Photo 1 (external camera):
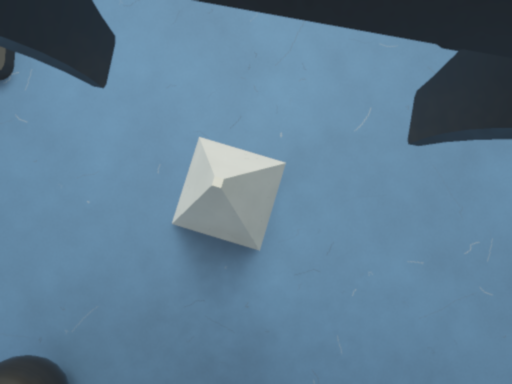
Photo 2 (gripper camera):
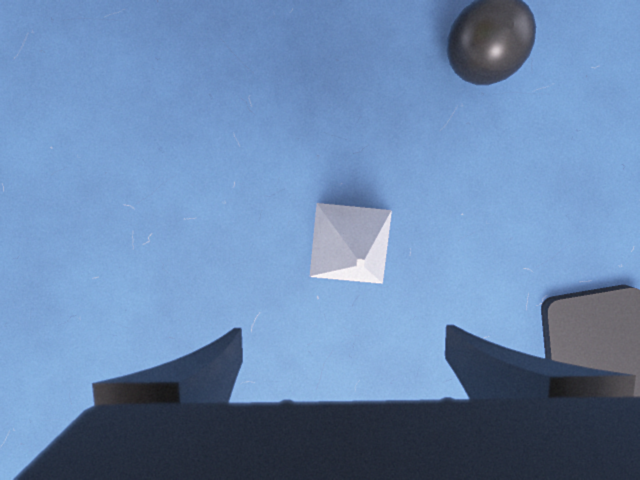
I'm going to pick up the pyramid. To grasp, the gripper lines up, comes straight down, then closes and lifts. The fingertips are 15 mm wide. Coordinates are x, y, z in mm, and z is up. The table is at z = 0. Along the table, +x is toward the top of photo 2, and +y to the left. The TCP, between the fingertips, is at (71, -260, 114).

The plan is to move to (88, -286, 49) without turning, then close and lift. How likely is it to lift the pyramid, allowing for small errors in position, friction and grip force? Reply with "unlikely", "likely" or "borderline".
likely

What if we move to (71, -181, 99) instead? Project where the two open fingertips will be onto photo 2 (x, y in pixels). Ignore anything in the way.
(69, 330) and (255, 328)

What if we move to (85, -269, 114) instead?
(262, 311) and (467, 308)

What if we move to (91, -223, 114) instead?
(146, 296) and (353, 293)

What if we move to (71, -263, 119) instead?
(245, 349) and (454, 346)
